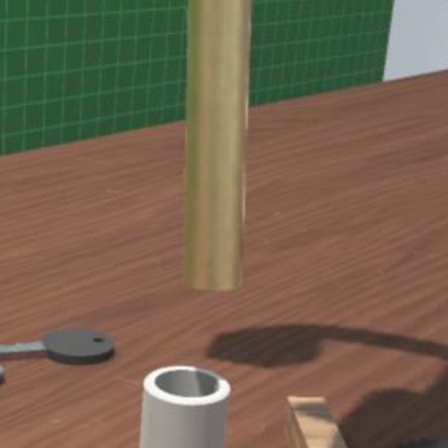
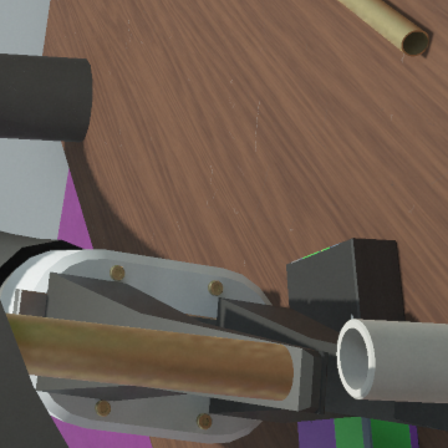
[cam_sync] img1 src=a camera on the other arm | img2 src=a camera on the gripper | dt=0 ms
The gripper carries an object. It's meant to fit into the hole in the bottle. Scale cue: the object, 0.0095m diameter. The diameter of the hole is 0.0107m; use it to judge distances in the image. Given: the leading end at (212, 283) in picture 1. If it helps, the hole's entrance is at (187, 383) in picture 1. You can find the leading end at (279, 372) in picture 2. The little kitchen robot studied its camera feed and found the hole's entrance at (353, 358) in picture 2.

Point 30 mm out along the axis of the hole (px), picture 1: (202, 203)
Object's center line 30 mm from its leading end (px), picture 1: (217, 91)
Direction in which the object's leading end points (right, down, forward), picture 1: [-0.03, 0.96, 0.27]
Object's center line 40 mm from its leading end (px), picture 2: (57, 348)
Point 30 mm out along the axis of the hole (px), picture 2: (189, 350)
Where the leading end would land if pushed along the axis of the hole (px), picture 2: (366, 376)
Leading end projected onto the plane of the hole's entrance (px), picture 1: (204, 372)

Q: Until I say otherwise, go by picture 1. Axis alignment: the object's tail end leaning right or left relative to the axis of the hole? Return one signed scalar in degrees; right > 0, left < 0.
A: -4

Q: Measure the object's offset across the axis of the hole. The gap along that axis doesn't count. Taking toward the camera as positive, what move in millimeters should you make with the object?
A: 4.7 mm

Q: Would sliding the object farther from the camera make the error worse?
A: Yes

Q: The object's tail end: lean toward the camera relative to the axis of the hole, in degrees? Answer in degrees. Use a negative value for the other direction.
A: -6

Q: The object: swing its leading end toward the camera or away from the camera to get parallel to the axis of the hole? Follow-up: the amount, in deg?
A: Away, 6 degrees

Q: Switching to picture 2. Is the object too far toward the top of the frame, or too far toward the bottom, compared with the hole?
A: Too far toward the bottom

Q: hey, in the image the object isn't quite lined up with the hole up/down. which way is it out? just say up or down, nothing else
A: down
